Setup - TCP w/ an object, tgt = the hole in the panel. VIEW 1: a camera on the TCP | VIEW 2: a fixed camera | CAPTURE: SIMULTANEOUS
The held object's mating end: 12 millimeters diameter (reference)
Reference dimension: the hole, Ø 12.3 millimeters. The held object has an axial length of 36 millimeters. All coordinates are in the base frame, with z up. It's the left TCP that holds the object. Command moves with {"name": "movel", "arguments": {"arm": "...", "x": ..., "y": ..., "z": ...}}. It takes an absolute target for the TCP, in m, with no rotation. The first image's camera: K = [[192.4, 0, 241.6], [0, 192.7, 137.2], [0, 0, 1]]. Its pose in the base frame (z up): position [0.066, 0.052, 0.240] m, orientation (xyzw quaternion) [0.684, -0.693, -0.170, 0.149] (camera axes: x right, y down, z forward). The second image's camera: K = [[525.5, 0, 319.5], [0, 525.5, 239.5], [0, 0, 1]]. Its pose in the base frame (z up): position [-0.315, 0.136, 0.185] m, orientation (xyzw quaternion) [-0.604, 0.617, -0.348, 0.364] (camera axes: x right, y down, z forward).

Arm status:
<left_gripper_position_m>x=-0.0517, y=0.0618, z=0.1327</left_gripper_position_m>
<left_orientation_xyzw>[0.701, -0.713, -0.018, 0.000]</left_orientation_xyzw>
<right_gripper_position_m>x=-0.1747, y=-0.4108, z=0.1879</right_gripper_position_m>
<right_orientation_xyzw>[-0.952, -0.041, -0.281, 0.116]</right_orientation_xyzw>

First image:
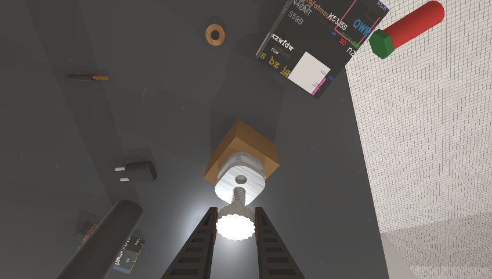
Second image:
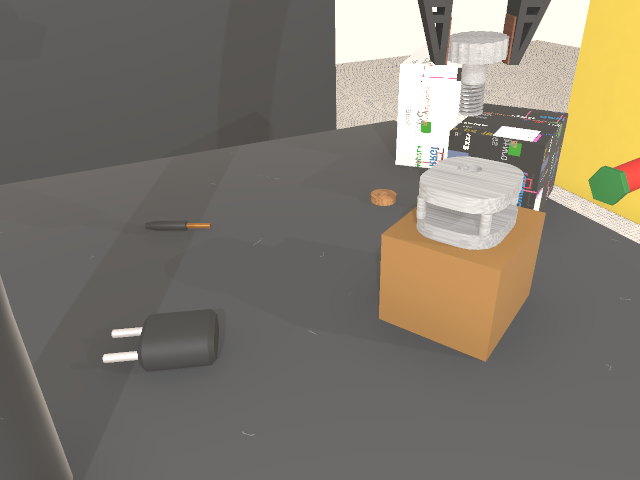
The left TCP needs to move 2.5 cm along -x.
{"name": "movel", "arguments": {"arm": "left", "x": -0.0767, "y": 0.0618, "z": 0.1327}}
